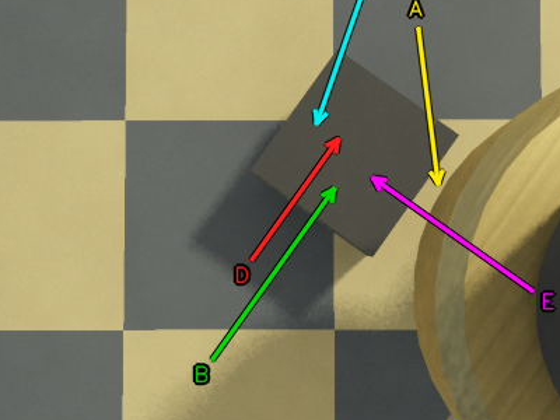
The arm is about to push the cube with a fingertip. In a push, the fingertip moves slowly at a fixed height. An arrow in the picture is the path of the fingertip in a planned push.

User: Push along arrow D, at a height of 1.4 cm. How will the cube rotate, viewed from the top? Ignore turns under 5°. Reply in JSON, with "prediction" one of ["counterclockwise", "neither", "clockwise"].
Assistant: {"prediction": "clockwise"}
